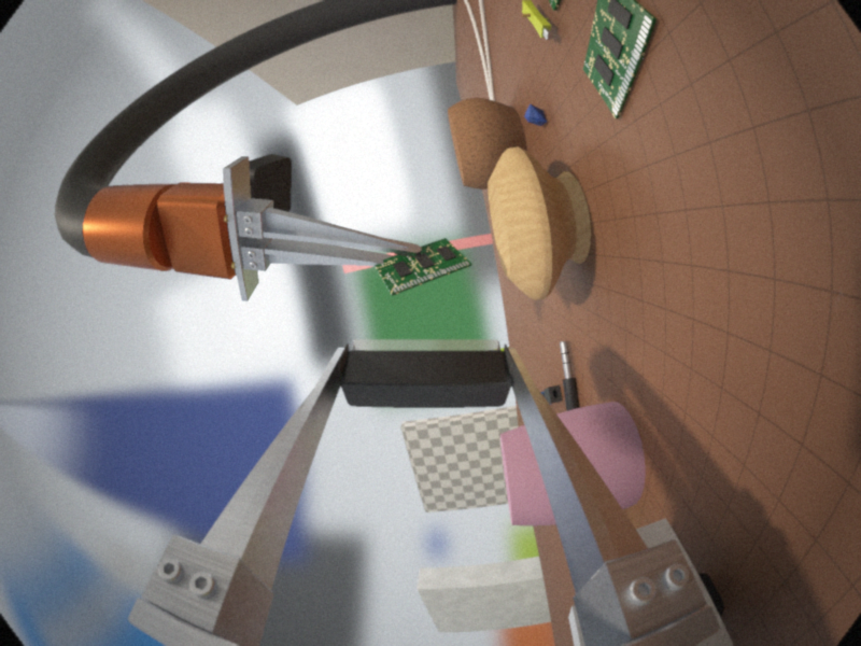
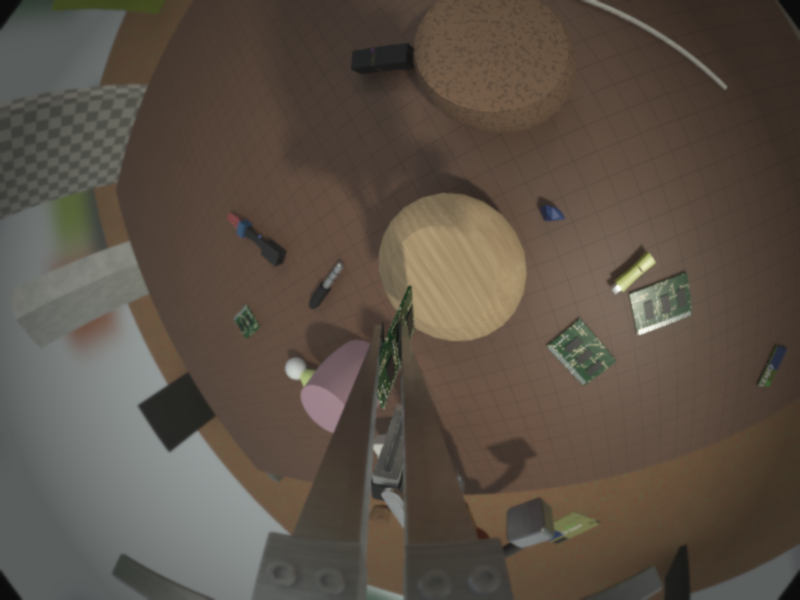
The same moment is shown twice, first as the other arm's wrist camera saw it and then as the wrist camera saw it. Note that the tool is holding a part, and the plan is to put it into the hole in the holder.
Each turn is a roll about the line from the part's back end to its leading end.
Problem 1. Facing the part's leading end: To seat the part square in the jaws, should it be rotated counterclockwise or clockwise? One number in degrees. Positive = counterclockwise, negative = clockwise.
-18
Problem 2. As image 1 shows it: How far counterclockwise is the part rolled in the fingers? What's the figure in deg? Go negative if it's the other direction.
18
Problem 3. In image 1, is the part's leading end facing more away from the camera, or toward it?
Toward
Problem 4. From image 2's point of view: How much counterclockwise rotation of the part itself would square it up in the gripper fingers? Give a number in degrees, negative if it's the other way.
18
